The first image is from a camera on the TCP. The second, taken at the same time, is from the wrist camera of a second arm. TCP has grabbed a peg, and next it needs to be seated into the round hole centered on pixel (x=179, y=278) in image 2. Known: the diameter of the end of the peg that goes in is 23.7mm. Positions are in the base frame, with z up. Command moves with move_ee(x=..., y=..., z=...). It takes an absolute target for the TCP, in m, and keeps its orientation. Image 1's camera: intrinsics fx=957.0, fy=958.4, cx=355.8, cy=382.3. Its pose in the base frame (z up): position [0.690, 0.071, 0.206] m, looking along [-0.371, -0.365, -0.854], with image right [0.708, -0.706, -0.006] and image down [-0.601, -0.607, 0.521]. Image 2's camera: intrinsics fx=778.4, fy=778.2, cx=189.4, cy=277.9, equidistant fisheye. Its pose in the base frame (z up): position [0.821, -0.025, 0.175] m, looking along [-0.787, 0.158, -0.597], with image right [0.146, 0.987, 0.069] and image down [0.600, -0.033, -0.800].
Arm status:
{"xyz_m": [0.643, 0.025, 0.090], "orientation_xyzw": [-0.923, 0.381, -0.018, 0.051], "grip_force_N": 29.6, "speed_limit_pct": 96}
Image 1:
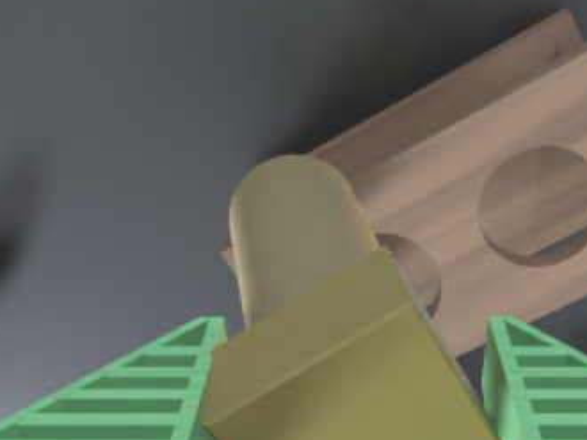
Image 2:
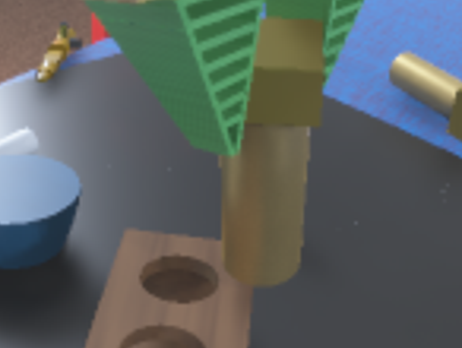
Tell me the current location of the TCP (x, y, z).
[0.643, 0.025, 0.090]
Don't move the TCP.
move_ee(x=0.643, y=0.025, z=0.090)
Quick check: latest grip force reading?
29.6 N
